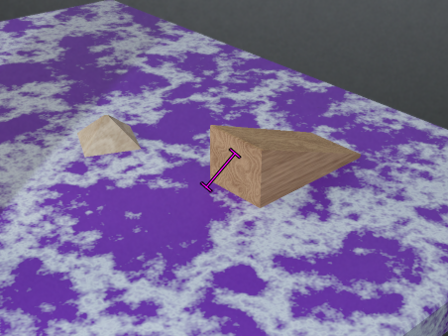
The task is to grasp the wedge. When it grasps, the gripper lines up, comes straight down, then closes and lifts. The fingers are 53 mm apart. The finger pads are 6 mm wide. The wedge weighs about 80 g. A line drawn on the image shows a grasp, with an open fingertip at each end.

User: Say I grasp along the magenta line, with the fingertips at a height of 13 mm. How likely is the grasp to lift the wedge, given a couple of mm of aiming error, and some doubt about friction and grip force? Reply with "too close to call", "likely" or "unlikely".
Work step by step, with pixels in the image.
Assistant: Open fingertips: (206, 187) and (235, 153)
Way in: a finger hits the wedge at (237, 127).
Answer: unlikely
